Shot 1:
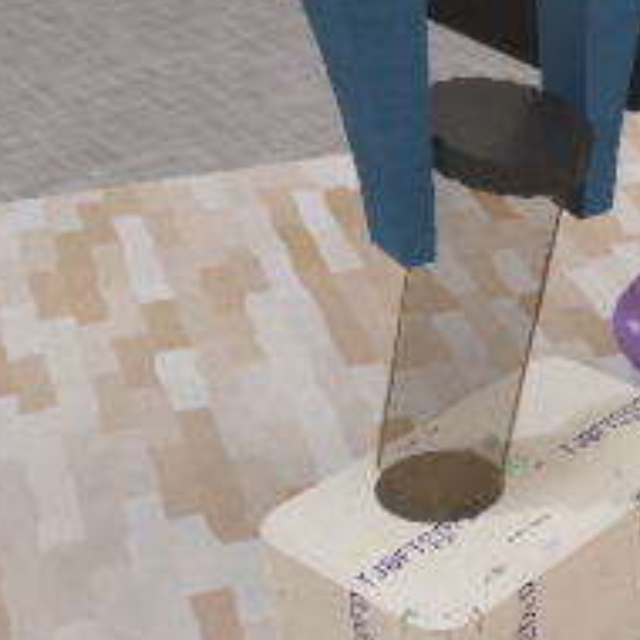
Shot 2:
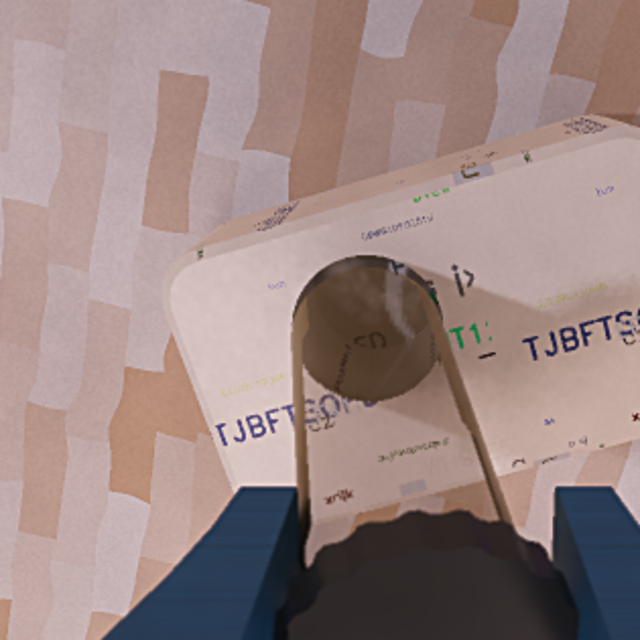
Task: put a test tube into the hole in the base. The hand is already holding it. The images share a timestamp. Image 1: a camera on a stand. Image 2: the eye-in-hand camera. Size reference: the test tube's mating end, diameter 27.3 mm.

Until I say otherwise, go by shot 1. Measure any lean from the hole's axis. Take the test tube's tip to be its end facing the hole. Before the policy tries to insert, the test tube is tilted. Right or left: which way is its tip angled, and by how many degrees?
Left, 12 degrees

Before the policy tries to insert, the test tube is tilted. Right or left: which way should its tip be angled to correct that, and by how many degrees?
Right, 12 degrees

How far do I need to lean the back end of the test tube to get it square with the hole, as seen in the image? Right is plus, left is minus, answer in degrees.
-12°

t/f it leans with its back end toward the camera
true

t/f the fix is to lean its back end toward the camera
false

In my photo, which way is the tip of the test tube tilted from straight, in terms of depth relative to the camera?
Away from the camera
